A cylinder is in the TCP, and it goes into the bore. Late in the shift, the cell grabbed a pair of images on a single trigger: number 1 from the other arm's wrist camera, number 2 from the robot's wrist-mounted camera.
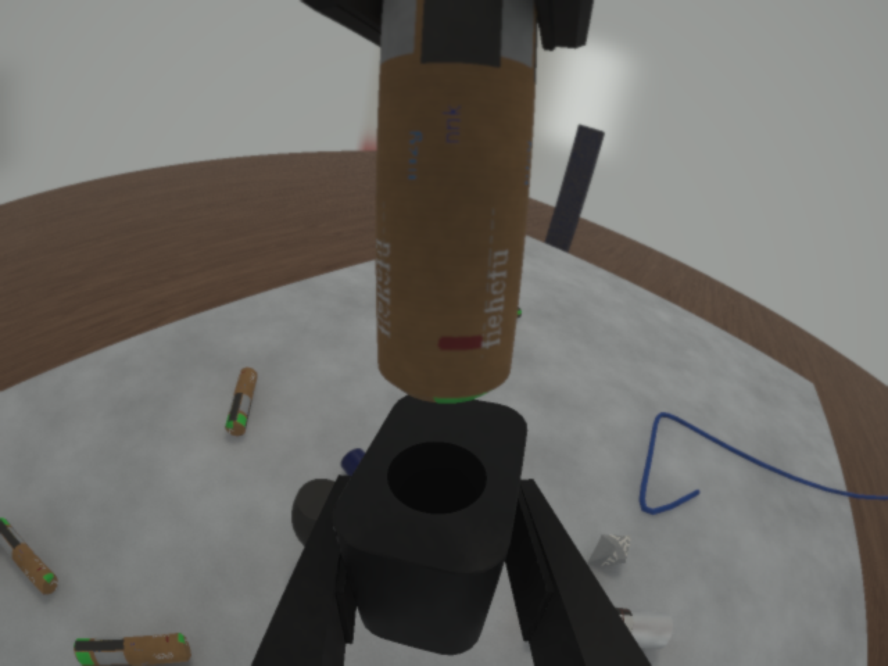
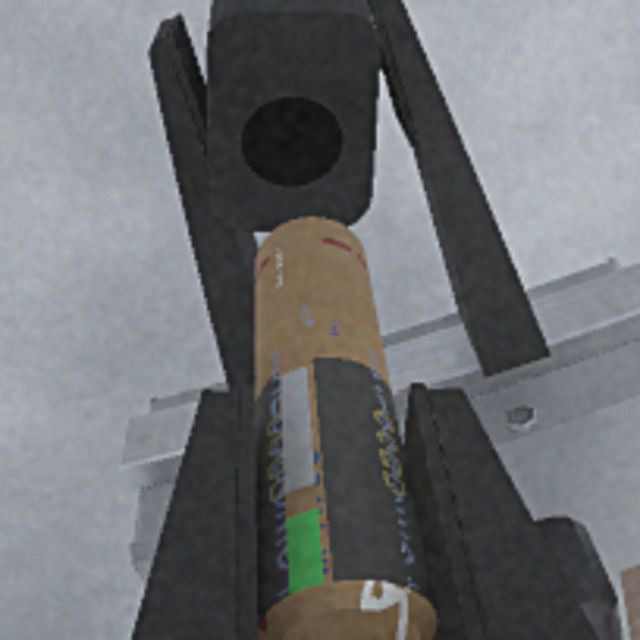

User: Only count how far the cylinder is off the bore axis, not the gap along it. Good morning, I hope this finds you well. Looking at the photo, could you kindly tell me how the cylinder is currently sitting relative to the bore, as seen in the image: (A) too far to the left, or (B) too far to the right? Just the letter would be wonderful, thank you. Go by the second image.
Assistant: B

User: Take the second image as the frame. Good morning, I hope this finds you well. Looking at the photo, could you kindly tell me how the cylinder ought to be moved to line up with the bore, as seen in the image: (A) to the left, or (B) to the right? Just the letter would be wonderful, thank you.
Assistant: A

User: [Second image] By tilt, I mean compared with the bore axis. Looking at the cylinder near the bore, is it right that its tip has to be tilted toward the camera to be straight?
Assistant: Yes

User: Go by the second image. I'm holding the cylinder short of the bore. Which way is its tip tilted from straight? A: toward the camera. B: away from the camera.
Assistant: B

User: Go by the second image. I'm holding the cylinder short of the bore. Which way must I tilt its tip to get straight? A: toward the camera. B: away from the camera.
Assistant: A

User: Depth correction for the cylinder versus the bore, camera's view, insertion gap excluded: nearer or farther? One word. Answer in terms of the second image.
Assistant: nearer

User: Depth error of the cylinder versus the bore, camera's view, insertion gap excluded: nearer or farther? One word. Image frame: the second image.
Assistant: farther
